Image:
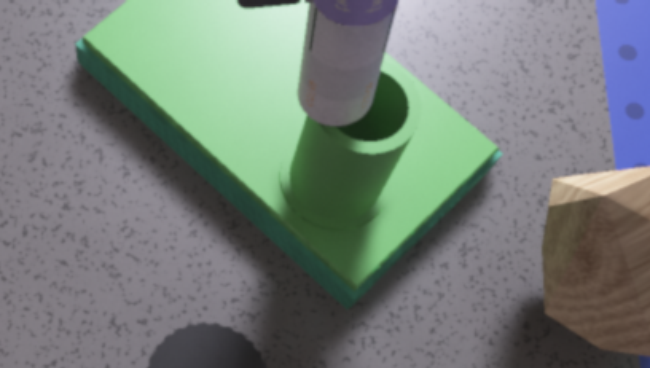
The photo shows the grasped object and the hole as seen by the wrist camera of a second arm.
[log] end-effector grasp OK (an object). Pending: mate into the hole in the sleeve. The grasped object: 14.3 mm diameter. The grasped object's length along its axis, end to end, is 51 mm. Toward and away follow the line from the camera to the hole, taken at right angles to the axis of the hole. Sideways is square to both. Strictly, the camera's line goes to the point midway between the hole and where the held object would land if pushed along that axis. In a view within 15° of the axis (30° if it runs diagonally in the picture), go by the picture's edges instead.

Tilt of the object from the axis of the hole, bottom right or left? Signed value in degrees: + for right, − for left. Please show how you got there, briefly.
Bottom at [334, 94]
20 mm back along its center line: [348, 24]
If it were straight, that would be at [358, 28]
The difference has a component of 10.8 px left
At about 5.91 px/mm, that's 10.8 / 5.91 = 1.8 mm
Its top leans asin(1.8 / 20) = 5° that way, so its bottom points right
Answer: 5
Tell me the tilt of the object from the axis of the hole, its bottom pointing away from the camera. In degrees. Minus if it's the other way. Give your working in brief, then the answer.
If it were straight, the object would be seen about 34° from end-on
It's seen about 35° from end-on
Its top leans 35 - 34 = 1° away from the camera, so its bottom points toward the camera
Answer: -1
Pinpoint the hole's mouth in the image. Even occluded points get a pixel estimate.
[367, 104]
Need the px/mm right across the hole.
5.3
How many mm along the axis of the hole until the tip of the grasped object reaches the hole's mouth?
1.1 mm
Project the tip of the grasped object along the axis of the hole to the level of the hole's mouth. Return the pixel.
[333, 97]
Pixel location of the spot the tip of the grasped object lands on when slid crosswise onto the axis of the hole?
[368, 101]
